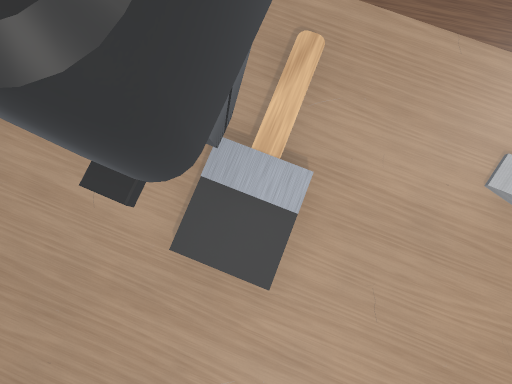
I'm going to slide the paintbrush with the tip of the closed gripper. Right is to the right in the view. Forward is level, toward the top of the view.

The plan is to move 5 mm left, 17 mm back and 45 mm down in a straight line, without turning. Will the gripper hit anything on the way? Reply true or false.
true
